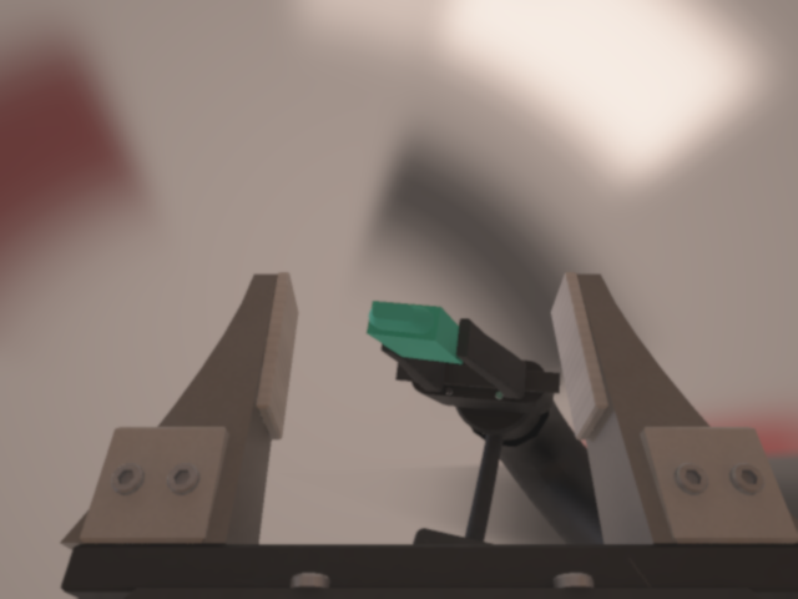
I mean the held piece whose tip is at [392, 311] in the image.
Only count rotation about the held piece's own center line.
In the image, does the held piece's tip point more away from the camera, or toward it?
Toward
